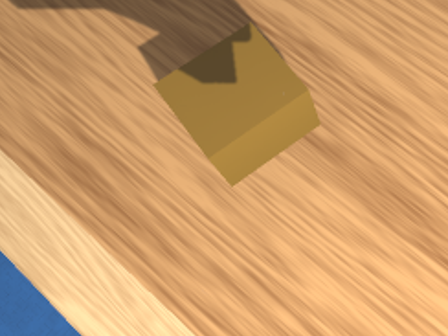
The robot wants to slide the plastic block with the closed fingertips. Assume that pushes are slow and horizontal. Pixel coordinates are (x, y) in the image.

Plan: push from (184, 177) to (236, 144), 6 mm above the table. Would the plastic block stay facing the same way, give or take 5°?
No
